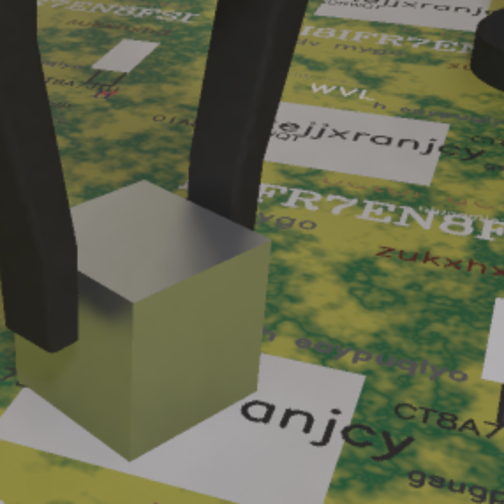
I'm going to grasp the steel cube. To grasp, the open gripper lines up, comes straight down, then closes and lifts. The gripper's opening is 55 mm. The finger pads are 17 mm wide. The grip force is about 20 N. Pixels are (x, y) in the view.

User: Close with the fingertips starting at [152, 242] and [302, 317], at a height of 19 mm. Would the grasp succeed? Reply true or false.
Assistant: false
